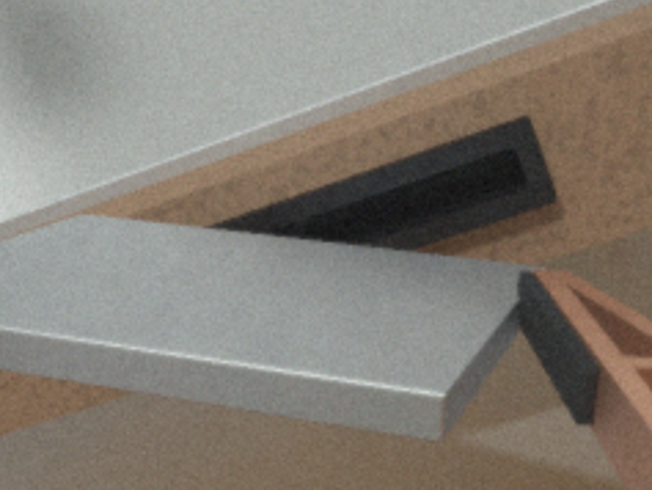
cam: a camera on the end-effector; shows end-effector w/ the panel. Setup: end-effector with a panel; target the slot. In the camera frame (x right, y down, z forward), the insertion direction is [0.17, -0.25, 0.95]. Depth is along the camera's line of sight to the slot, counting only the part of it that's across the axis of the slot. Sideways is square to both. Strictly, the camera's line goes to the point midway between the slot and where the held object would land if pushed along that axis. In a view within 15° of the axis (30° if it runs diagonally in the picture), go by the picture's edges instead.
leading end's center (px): (297, 254)
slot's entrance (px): (294, 244)
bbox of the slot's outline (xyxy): [78, 146, 529, 334]
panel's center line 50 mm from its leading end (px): (141, 344)
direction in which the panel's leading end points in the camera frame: [0.36, -0.18, 0.92]
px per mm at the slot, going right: 6.8
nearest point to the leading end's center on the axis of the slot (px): (284, 263)
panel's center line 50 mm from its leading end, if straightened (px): (231, 379)
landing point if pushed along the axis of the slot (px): (307, 236)

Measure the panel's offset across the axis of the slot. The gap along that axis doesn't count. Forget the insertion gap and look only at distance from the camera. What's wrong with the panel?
Too close to the camera.

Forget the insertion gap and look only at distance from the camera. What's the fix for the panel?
Move it away from the camera.

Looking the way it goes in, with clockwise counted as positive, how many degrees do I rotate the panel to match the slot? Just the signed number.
-22.9

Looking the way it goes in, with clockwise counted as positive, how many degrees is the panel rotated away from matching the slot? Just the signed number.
+22.9

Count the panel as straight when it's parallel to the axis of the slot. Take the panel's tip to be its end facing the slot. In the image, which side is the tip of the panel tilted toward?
Right

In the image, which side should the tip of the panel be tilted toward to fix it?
Left
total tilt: 11.8 deg
